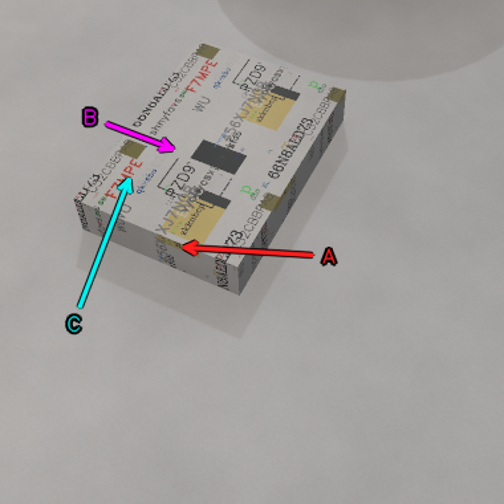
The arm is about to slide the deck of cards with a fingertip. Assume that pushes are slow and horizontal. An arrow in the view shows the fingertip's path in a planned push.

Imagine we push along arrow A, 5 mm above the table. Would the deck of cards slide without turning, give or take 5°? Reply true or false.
false
